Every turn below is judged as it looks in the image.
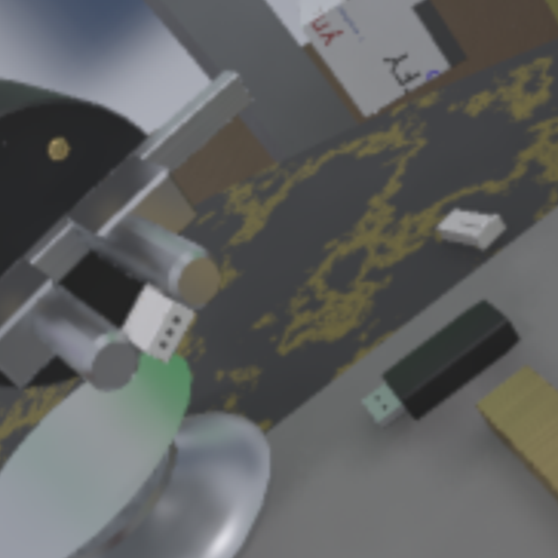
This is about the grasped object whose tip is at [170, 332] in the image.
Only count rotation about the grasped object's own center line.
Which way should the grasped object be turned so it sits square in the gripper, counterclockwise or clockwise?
clockwise
